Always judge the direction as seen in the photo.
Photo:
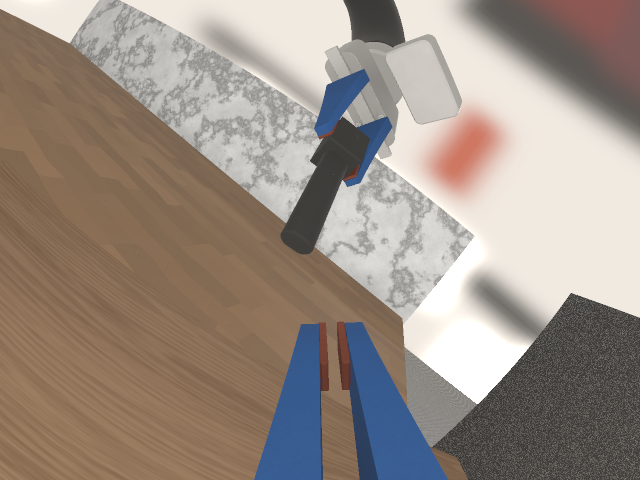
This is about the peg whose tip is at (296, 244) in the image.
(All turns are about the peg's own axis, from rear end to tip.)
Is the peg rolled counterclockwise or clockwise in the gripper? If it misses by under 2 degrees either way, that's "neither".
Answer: counterclockwise
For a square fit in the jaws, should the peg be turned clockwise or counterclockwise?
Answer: clockwise
